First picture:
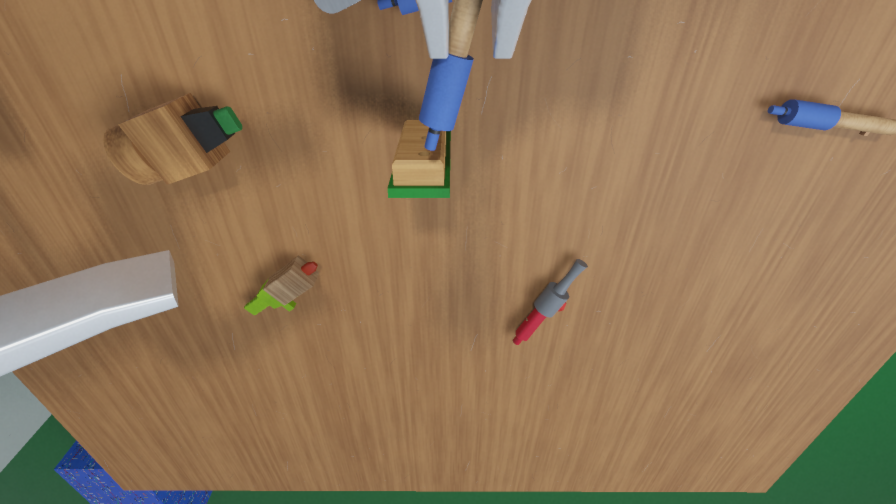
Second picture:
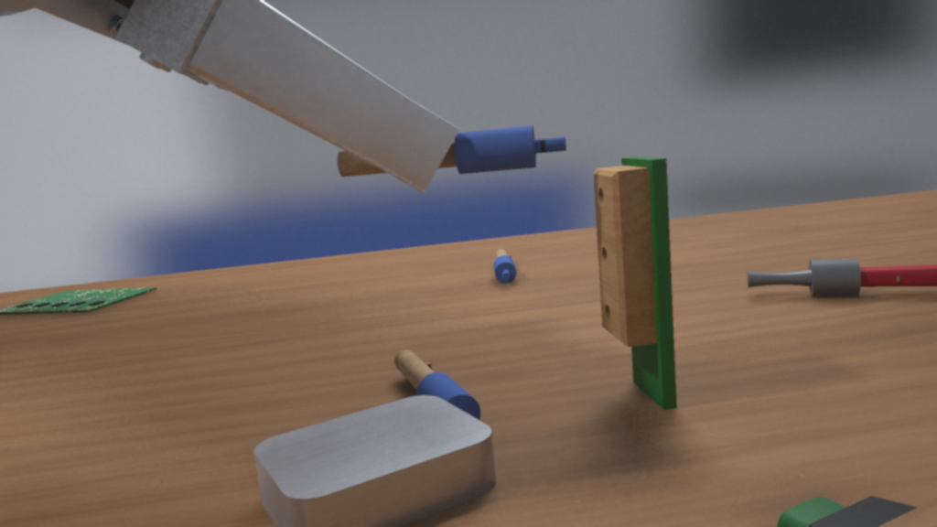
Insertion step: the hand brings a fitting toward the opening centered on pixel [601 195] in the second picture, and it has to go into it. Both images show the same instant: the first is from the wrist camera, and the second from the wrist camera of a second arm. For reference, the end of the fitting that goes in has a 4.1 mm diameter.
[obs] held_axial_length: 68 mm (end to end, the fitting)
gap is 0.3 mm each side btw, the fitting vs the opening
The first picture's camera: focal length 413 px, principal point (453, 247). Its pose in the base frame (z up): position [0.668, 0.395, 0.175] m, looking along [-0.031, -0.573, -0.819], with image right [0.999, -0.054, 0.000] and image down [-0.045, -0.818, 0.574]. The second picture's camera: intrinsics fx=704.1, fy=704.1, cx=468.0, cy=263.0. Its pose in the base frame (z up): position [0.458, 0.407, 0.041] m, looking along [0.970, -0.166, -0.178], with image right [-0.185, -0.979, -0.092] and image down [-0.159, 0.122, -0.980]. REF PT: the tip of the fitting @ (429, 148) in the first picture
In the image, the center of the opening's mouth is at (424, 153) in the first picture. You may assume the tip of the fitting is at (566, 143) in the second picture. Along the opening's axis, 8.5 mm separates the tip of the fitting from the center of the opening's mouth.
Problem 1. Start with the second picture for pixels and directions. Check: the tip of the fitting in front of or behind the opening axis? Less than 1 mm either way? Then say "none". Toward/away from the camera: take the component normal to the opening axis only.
behind
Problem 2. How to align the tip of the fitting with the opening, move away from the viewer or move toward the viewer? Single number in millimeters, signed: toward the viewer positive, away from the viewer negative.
2.3
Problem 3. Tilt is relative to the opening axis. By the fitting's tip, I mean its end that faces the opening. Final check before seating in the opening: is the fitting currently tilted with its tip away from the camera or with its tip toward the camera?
It is tilted with its tip 16° toward the camera.
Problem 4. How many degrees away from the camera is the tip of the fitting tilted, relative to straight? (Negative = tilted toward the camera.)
-16°
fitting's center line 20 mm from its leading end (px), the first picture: (444, 91)
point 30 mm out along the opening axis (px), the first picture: (420, 73)
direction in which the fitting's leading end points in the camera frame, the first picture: [-0.27, 0.79, 0.55]
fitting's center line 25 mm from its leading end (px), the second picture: (480, 151)
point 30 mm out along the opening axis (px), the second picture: (499, 205)
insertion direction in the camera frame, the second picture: [0.99, -0.11, 0.11]
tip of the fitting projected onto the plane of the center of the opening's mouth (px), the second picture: (594, 141)
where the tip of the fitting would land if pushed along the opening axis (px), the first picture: (430, 170)
